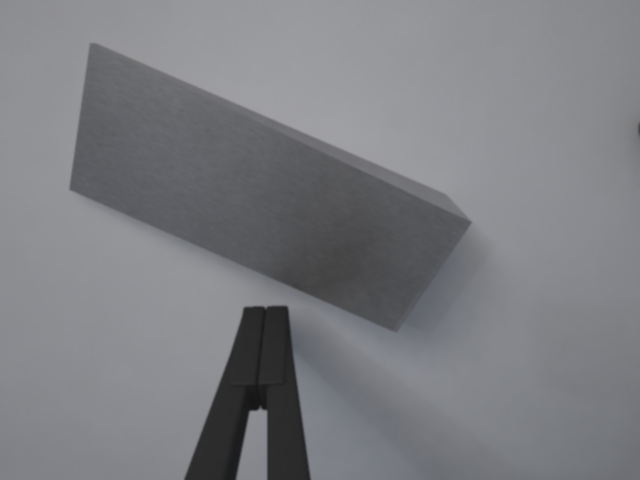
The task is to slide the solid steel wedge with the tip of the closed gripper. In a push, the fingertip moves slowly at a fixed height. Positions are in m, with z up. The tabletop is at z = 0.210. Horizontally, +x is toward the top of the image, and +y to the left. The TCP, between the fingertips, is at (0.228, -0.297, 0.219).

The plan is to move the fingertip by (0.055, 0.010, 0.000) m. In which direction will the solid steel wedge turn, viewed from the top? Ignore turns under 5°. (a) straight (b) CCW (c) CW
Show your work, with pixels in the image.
The push goes from (267, 318) to (225, 183).
In the image, it goes mostly up.
The center of mass is at (306, 215).
The push's line passes left of the center of mass.
Pushing up, left of the center of mass, turns it clockwise.
Answer: c
